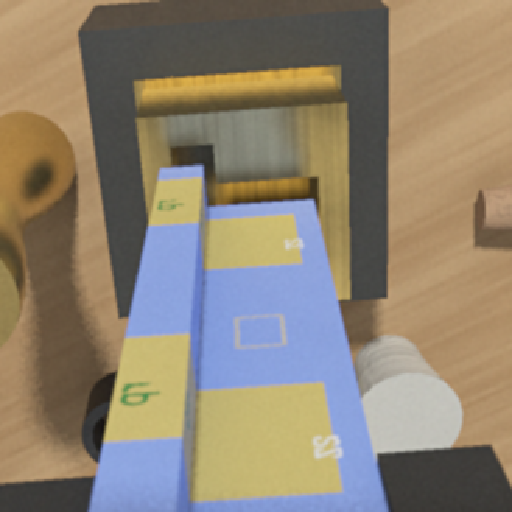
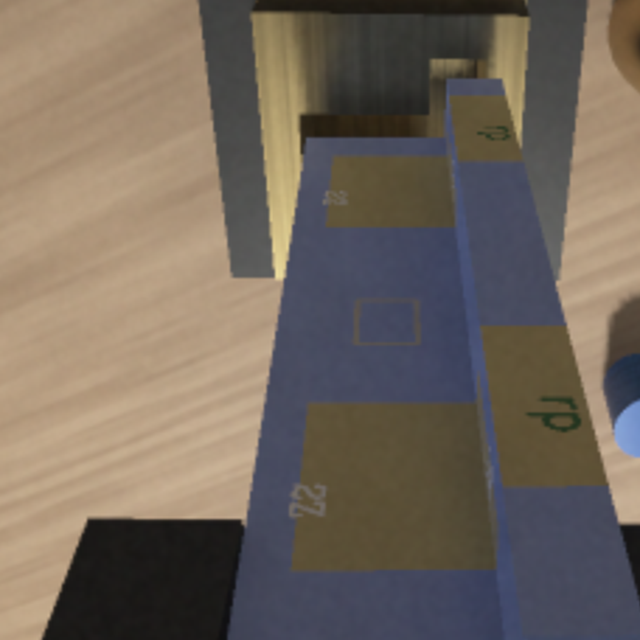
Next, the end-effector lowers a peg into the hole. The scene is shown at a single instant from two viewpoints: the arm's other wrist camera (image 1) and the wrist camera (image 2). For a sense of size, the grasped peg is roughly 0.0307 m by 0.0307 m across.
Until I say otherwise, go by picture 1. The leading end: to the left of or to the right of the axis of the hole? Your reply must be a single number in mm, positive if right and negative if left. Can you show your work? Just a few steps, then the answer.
Leading end at (241, 234), hole at (248, 213)
Gap along the axis ≈ 11.0 mm
Pushed straight in, it lands at (239, 217)
Its miss has a component of 9.1 px left
Scale that way ≈ 4.56 px/mm
Offset = 9.1 / 4.56 = 2.0 mm
=> -2.0

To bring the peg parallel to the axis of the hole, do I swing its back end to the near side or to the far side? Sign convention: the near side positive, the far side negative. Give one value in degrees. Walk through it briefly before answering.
If it were straight, the peg would be seen about 19° from end-on
It's seen about 19° from end-on
Its back end leans 19 - 19 = 0°
=> 0
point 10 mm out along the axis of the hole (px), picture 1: (250, 228)
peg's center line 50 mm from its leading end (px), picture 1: (244, 334)
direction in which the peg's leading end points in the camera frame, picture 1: [-0.02, -0.51, 0.86]
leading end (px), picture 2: (403, 177)
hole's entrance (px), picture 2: (392, 158)
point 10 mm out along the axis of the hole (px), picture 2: (391, 180)
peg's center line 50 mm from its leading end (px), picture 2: (407, 320)
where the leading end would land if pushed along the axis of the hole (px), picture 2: (403, 154)
